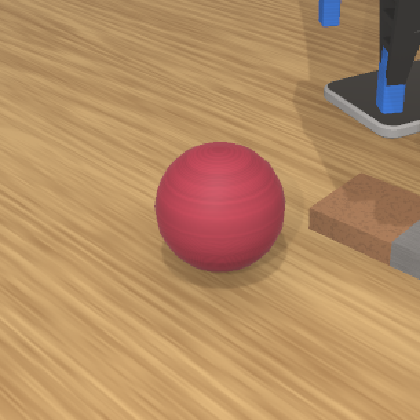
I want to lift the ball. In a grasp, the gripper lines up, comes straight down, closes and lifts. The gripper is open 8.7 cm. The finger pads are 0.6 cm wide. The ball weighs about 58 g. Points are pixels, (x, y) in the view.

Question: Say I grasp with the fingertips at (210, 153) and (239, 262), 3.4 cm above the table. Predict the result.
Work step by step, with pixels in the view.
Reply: Way in: clear.
The fingers overlap it by 2.3 cm from their tips.
Width at the pads: 5.5 cm
Once gripped, the pads press on it about 10° from head-on.
Weight: about 58 g
Center of mass: (220, 206), 0.2 cm horizontally from the middle of where it's gripped
The pads can hold that.
Answer: It's held firmly, and lifts cleanly.
